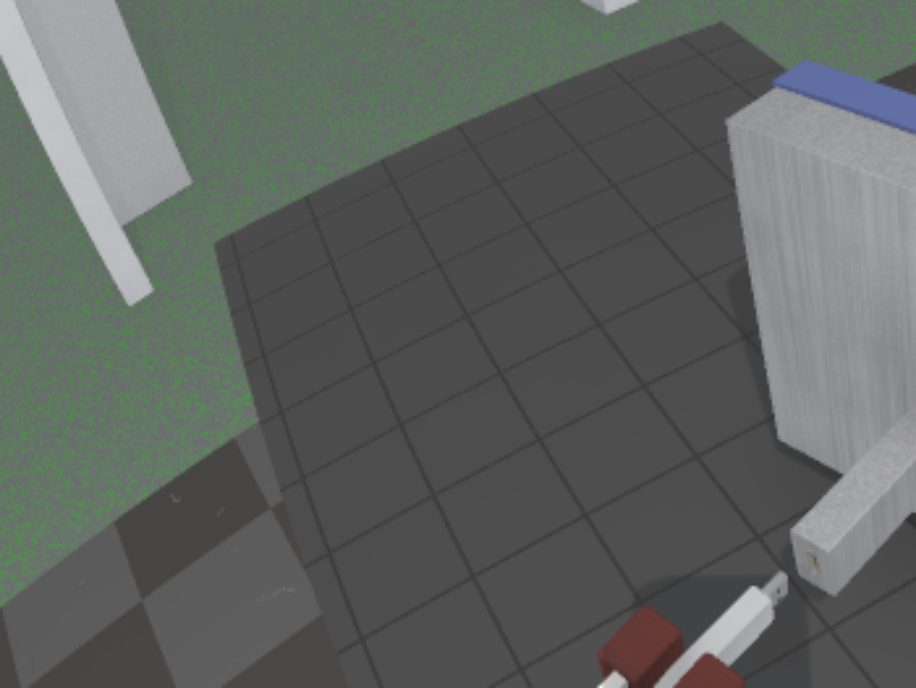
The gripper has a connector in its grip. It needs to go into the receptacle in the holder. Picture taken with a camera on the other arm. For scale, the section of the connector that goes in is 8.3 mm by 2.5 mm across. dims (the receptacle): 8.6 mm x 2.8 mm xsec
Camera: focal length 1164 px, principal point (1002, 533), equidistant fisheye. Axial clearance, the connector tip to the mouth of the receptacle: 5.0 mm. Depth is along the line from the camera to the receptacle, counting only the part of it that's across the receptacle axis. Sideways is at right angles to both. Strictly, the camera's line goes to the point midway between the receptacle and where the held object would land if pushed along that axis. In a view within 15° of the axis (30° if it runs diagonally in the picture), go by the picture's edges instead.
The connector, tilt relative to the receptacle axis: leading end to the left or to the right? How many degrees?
2° right
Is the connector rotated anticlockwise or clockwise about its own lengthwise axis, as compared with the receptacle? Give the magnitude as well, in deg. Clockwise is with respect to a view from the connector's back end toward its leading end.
Unclear from this view: somewhere between 17° clockwise and 16° anticlockwise. A closer look or another angle would help.
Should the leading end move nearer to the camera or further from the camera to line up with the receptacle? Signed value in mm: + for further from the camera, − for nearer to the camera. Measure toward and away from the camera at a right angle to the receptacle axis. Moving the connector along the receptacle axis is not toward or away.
-5.9
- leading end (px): (784, 581)
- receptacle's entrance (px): (812, 564)
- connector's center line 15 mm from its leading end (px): (738, 627)
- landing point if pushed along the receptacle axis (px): (799, 566)
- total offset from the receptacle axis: 6.2 mm
